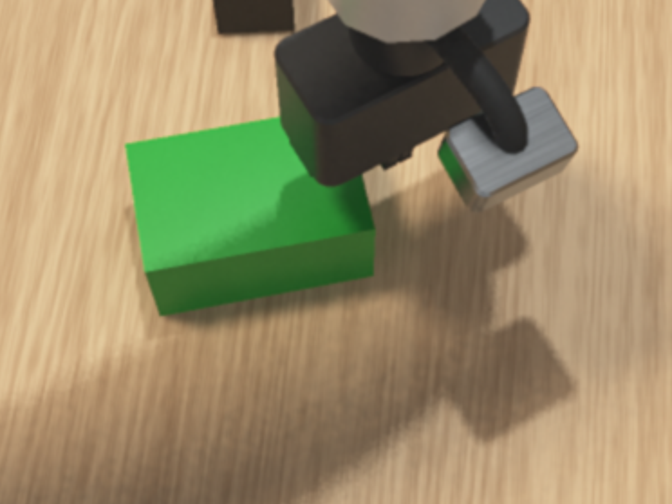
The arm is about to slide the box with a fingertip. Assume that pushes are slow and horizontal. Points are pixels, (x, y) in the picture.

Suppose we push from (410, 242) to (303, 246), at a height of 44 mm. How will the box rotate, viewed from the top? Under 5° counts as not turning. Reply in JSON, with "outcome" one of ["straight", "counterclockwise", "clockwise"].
{"outcome": "clockwise"}
